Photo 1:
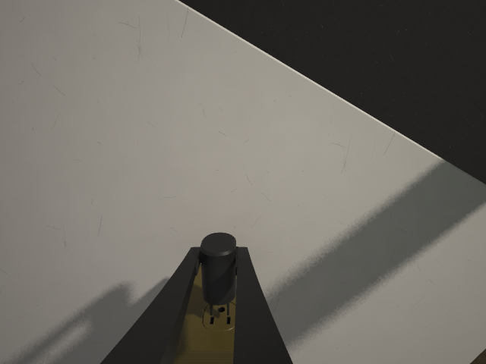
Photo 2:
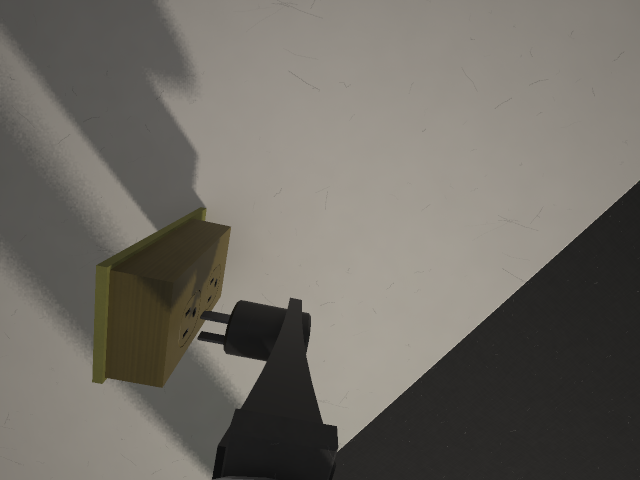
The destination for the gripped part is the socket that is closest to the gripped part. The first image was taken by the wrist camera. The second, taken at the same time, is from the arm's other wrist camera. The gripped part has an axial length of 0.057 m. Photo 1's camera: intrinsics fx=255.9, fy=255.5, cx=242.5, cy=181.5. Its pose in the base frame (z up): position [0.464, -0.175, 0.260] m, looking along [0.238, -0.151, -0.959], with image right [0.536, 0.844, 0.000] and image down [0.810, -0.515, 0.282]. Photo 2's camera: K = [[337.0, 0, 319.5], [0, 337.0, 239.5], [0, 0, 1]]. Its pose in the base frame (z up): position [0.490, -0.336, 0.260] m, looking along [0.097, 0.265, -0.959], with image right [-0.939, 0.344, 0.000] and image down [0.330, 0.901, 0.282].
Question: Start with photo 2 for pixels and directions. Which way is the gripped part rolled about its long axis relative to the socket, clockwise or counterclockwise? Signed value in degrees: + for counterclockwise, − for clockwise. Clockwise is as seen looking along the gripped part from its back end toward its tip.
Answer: 0.0
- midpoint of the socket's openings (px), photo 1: (220, 315)
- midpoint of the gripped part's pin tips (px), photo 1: (220, 307)
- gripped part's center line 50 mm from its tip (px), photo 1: (218, 251)
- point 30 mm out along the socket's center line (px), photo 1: (219, 282)
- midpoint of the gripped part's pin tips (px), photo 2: (203, 320)
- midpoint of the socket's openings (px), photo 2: (190, 317)
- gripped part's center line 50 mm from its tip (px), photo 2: (293, 337)
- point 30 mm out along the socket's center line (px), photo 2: (245, 328)
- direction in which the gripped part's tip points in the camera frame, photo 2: [-0.98, -0.20, -0.06]
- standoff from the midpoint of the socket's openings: 7 mm
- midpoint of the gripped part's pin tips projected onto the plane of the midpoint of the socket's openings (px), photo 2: (190, 317)
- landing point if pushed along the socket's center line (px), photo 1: (220, 315)
